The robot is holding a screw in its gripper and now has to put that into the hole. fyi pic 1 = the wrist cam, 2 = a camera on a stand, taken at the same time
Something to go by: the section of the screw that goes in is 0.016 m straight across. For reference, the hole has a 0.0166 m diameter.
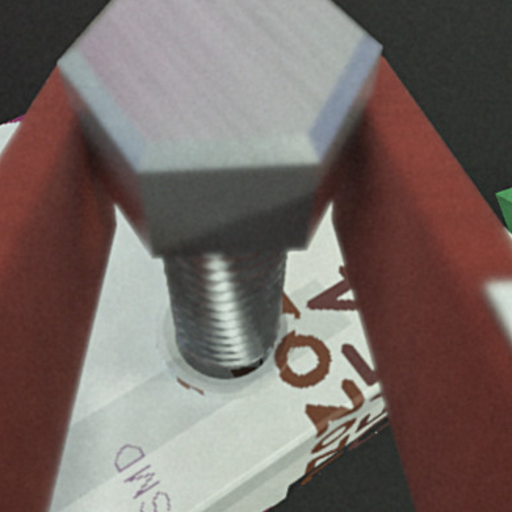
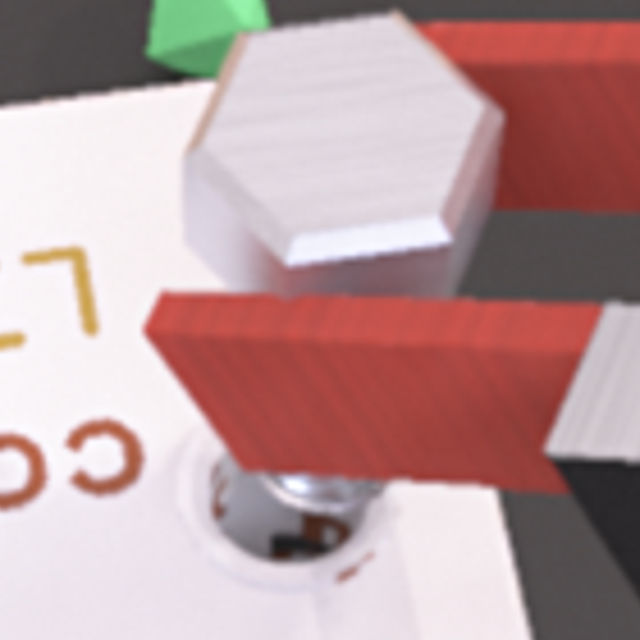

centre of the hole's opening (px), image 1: (225, 325)
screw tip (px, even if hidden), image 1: (226, 320)
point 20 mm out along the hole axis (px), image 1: (225, 263)
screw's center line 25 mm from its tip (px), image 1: (224, 230)
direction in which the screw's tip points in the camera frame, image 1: [0.01, 0.59, 0.81]
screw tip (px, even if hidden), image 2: (326, 445)
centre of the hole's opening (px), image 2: (289, 484)
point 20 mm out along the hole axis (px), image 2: (293, 380)
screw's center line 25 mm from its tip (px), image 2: (333, 312)
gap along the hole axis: 0.99 cm
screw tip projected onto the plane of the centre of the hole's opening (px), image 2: (324, 496)
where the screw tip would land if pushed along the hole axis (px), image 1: (226, 347)
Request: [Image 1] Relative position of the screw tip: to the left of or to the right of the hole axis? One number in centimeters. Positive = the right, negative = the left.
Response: 0.02
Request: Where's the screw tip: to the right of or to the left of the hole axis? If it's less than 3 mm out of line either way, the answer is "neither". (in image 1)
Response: neither
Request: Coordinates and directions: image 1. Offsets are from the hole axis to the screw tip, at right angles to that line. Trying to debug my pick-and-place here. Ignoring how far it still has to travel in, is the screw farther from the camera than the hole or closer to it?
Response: Closer
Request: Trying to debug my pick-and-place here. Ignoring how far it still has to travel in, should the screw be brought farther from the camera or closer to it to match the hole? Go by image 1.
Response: Farther
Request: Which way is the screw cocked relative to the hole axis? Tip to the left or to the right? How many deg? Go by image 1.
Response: 1 deg right
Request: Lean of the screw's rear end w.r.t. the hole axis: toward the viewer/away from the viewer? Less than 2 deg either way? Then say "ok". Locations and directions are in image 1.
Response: ok
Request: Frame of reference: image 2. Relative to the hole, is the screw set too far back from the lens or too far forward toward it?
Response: Too far forward toward the lens, 1.2 mm.
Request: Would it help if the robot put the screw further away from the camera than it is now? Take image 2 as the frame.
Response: Yes
